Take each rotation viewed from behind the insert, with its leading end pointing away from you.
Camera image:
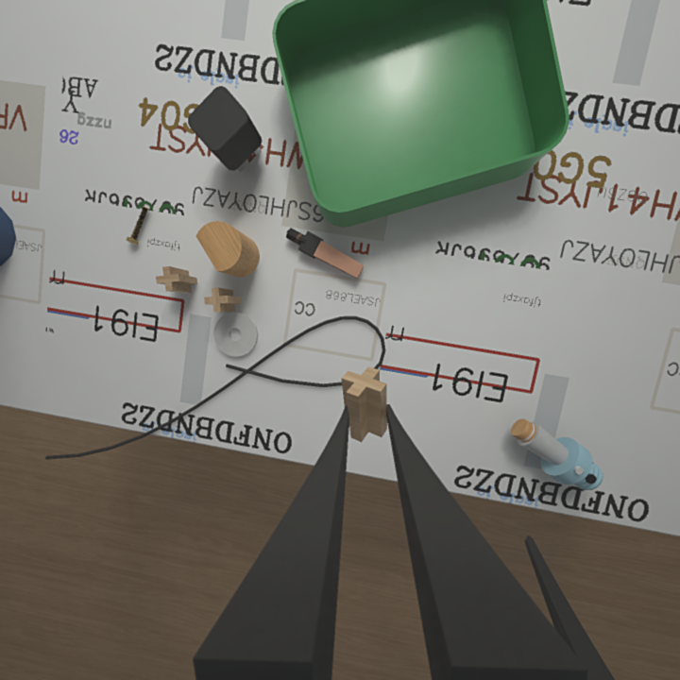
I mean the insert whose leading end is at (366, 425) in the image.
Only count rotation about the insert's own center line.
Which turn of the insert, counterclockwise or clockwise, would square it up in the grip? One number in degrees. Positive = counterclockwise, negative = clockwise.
+31

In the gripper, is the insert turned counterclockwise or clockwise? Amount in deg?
Clockwise, 31°

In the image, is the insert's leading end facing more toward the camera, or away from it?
Away
